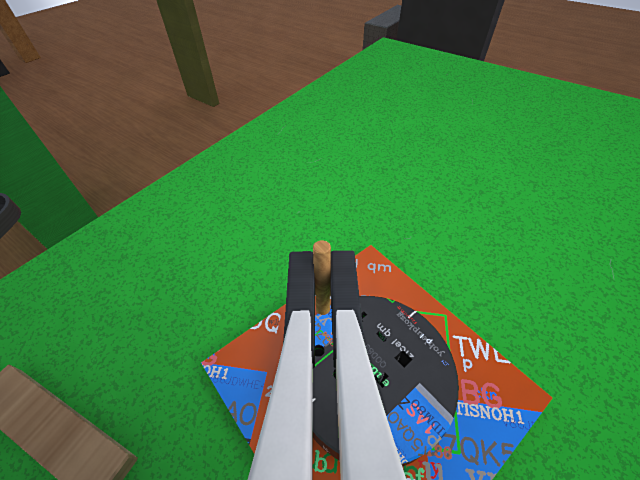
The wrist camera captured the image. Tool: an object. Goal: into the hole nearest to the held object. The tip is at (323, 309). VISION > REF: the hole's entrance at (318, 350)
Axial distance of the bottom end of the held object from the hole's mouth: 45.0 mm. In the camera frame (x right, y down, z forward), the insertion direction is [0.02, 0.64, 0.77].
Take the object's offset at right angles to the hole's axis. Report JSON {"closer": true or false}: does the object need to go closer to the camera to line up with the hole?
{"closer": false}

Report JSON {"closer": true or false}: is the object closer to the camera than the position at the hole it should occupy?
{"closer": true}

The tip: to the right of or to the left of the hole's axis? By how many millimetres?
right, 2.6 mm

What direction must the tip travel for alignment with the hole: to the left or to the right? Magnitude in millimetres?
left, 2.6 mm

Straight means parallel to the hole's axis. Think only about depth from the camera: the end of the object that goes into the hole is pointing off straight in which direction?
Toward the camera

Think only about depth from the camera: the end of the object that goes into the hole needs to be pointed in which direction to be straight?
Away from the camera

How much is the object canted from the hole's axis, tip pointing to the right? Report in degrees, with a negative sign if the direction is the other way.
0.0
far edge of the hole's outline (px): (318, 344)
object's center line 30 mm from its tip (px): (322, 260)
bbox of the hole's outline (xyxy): [312, 344, 324, 356]
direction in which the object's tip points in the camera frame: [0.02, 0.69, 0.72]
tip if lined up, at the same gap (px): (316, 306)
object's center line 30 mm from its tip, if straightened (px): (322, 265)
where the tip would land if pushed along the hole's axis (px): (323, 352)
